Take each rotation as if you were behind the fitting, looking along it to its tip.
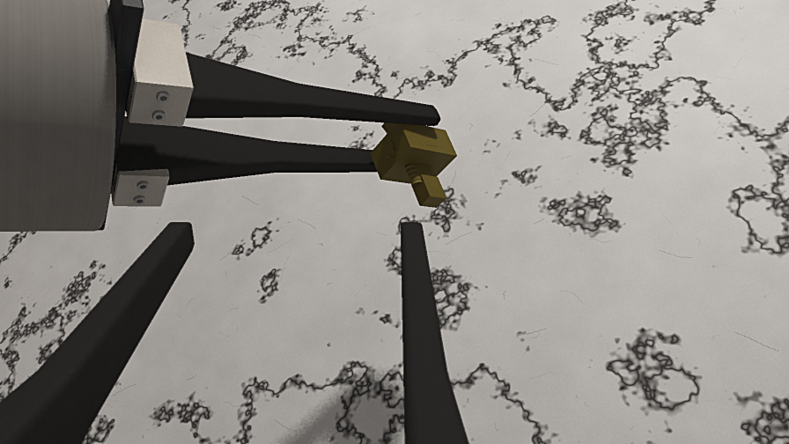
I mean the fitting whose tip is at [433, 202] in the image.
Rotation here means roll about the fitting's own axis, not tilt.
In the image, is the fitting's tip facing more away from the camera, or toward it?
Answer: Toward
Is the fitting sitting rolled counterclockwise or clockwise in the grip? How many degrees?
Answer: Counterclockwise, 9.4°
